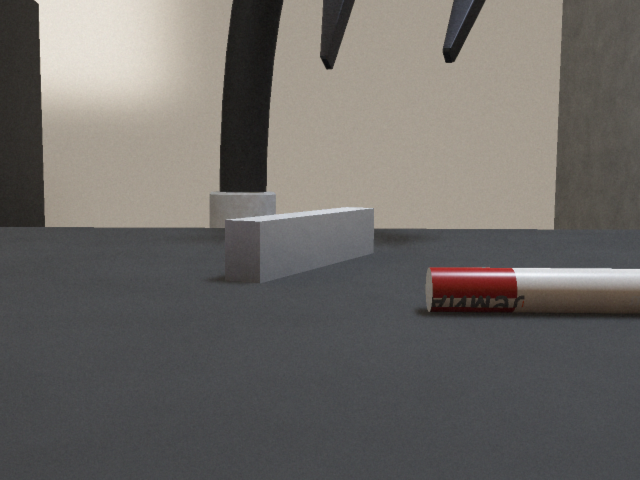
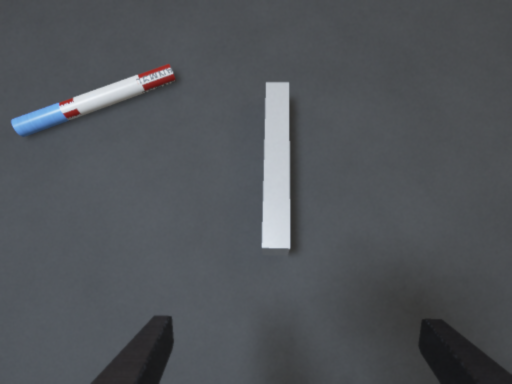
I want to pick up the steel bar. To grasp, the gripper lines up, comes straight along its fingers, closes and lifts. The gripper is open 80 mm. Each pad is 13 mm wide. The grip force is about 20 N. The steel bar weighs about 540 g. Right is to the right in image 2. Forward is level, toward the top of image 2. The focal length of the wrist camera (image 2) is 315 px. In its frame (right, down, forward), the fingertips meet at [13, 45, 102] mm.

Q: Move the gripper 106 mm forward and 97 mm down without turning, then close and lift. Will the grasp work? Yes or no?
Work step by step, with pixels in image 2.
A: Open fingertips: [222, 167] and [331, 167]
Their height above the table: 26 mm
Way in: clear.
The fingers overlap it by 6 mm from their tips.
Width at the pads: 18 mm
Once gripped, the pads press on it head-on.
Weight: about 540 g
Center of mass: [276, 164]
The pads can hold that.
Answer: Yes

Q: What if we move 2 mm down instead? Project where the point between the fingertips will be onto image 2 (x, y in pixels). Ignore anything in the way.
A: [294, 331]

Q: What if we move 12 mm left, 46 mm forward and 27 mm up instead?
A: [255, 168]

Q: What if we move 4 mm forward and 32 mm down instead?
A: [288, 318]

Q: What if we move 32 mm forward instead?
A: [291, 235]

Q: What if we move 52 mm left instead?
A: [137, 331]

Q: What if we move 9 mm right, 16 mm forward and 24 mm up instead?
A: [333, 272]
